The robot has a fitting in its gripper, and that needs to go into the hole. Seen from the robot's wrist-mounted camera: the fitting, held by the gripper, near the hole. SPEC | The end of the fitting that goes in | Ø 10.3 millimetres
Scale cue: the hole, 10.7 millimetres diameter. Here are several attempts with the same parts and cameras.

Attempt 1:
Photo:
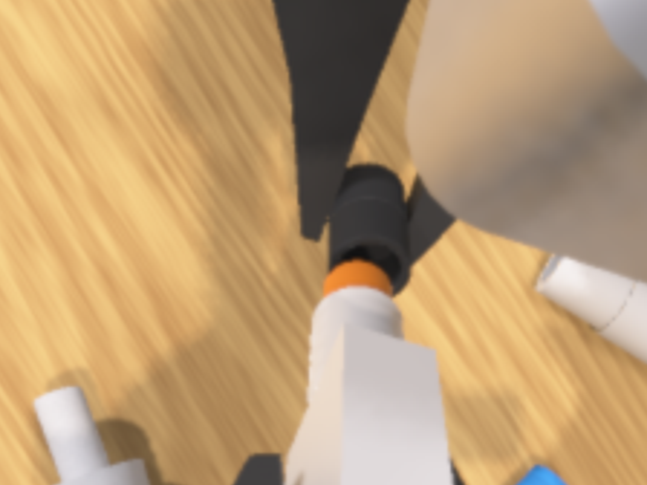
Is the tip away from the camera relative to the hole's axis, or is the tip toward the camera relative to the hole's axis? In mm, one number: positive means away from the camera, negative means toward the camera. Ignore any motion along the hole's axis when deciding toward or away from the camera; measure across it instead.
-6
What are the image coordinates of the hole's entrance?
(369,271)

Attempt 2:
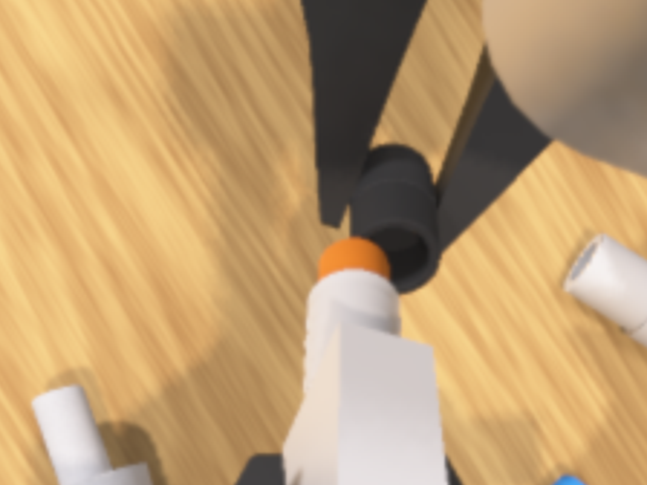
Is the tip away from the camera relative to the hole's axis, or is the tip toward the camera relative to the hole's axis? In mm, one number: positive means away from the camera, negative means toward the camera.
-1
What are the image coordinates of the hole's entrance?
(395,259)

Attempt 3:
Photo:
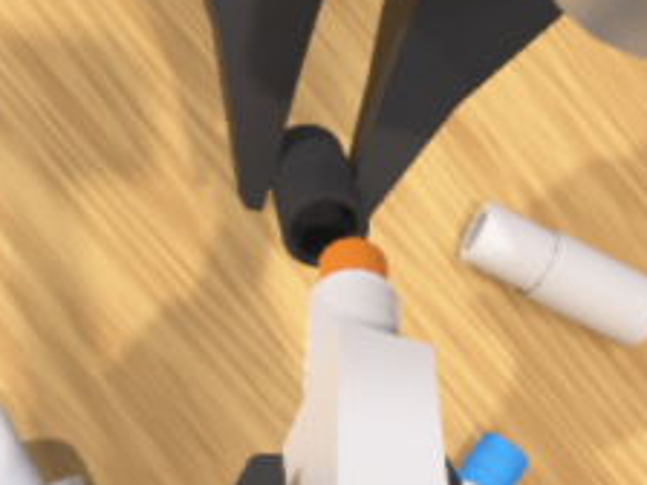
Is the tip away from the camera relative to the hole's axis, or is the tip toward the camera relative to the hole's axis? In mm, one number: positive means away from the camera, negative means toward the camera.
0
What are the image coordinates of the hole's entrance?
(326,232)

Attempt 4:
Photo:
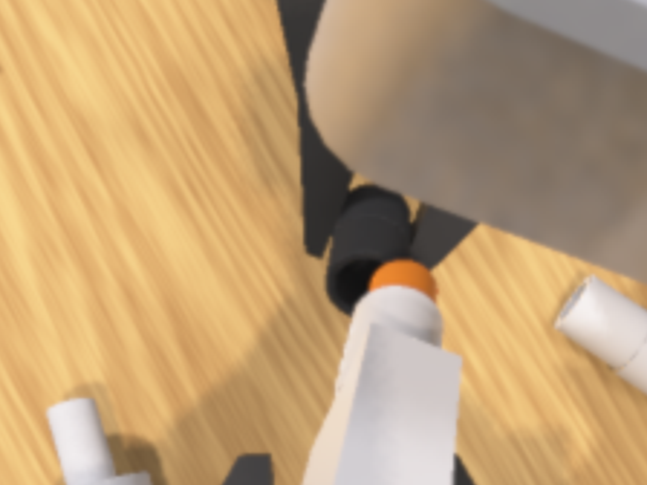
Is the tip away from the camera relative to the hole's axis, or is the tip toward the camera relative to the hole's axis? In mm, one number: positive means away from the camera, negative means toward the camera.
-8
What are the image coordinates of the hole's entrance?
(366,287)

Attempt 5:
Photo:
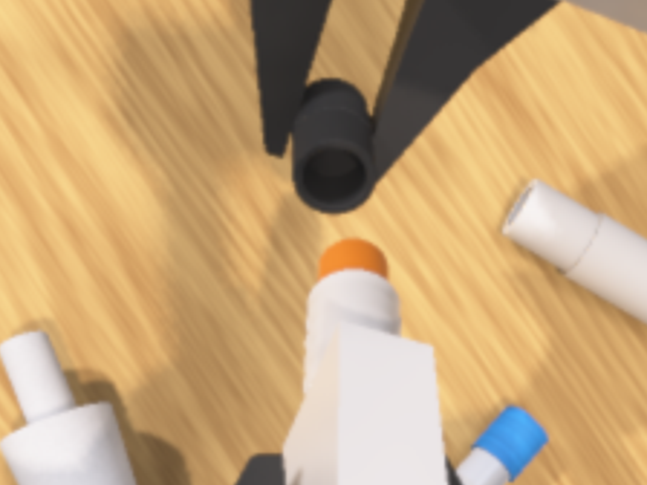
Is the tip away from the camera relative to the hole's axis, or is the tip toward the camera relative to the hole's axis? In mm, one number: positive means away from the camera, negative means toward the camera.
1
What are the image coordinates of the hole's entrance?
(334,179)

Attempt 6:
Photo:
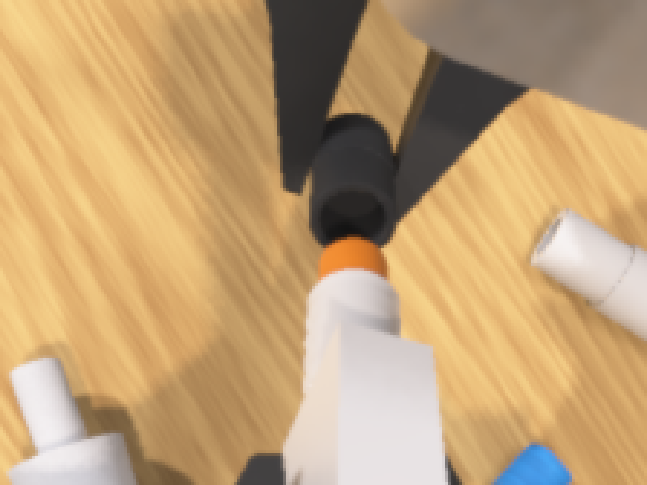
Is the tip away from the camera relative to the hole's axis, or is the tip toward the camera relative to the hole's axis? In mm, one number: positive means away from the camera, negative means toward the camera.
0
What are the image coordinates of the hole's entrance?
(353,222)

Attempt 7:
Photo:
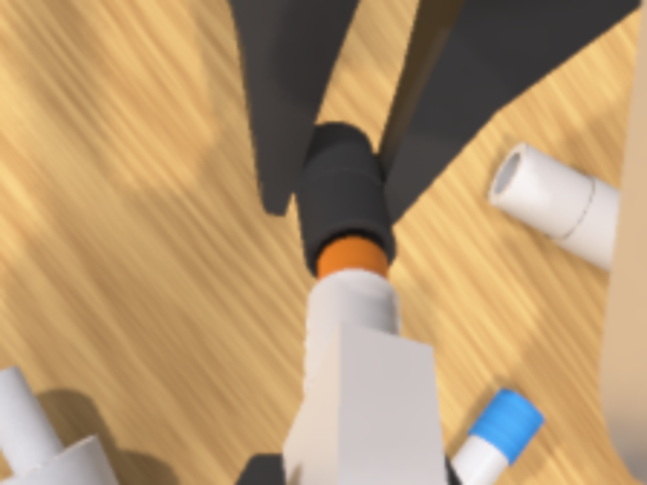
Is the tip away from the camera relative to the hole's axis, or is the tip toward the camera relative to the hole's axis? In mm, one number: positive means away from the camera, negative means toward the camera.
0
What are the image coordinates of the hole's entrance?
(351,256)

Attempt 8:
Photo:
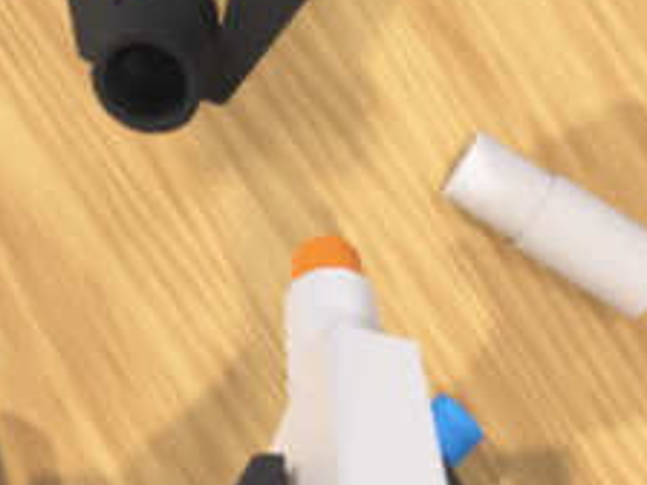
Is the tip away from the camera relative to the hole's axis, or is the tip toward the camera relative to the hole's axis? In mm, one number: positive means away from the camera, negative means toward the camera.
21
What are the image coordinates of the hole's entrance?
(146,85)
